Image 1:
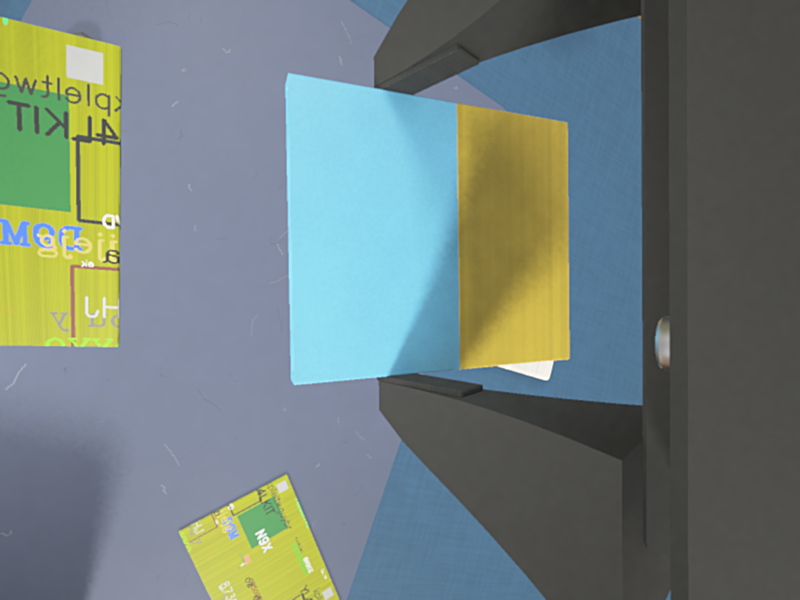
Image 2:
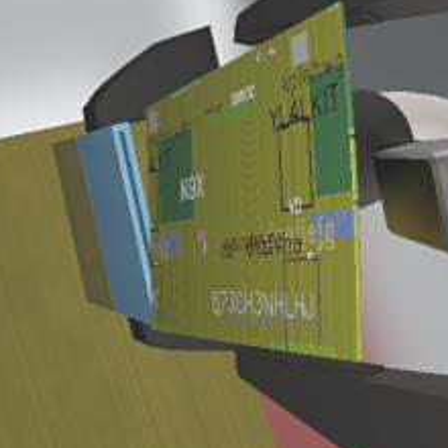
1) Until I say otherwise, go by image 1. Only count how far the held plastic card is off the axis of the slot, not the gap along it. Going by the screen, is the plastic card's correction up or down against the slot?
The correction is down on the screen.
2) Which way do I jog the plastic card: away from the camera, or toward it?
toward
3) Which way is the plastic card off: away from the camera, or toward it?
away
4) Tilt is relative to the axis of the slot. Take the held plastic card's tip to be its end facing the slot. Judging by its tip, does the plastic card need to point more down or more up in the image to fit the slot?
up
